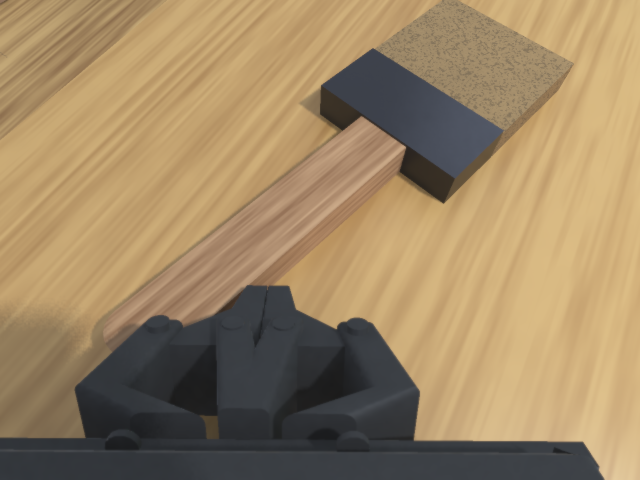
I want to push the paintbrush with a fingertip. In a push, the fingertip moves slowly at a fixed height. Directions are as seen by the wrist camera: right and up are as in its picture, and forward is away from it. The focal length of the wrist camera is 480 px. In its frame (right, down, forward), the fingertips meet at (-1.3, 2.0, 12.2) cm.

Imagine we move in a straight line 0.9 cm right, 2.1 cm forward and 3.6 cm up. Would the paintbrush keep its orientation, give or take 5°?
No.
